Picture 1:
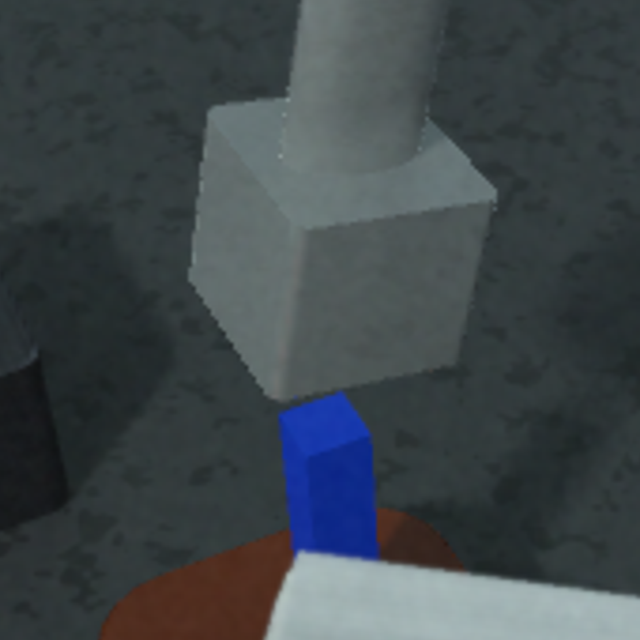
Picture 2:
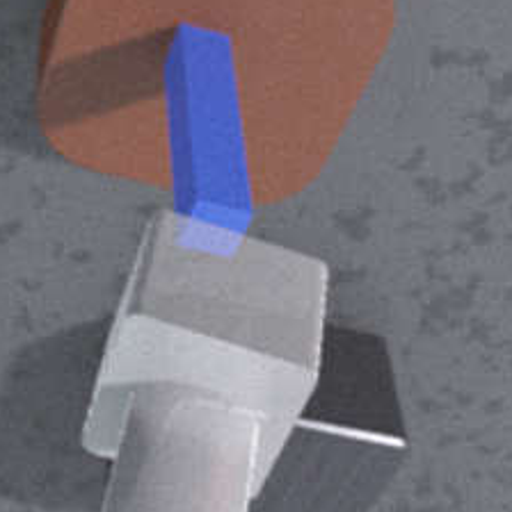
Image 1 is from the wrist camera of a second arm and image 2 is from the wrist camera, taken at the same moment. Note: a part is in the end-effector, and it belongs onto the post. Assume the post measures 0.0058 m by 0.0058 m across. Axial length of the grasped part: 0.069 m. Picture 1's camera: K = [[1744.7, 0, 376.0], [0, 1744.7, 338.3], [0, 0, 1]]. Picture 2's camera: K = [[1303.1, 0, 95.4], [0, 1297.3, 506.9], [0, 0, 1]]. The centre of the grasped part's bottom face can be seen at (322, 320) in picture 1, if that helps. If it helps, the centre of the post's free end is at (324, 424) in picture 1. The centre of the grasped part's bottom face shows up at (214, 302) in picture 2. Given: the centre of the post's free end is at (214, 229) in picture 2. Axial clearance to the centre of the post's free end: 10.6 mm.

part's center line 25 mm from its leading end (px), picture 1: (370, 35)
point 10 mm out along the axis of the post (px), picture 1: (316, 331)
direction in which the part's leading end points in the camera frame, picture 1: [-0.15, 0.79, 0.60]
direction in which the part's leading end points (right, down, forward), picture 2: [0.17, -0.71, 0.68]
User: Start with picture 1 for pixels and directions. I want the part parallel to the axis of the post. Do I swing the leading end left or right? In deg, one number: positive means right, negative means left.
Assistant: 11.2
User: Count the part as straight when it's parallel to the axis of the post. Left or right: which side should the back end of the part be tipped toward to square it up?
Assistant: Left
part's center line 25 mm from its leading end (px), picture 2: (179, 490)
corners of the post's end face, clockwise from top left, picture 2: (197, 200), (253, 213), (231, 257), (177, 245)
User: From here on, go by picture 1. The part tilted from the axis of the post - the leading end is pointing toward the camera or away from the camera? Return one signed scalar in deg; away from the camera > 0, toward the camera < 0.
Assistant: -2.9
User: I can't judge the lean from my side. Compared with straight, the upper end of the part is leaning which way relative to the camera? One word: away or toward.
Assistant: away
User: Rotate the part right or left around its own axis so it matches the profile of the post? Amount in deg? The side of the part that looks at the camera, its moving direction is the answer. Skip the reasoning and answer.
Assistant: left, 2.2 deg
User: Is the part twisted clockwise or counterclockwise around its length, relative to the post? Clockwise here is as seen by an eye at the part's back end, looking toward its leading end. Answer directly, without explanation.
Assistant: counterclockwise
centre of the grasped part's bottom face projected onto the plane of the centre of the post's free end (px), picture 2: (207, 230)
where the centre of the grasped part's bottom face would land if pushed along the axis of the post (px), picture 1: (330, 419)
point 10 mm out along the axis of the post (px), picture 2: (221, 297)
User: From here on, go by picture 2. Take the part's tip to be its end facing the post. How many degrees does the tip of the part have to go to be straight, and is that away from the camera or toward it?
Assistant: 6.1°, toward the camera
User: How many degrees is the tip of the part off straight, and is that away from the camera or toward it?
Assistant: 6.1°, away from the camera
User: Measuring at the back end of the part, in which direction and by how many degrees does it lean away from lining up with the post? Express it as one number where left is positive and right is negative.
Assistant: +9.8°
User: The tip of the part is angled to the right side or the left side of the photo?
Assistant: It is angled to the right side.
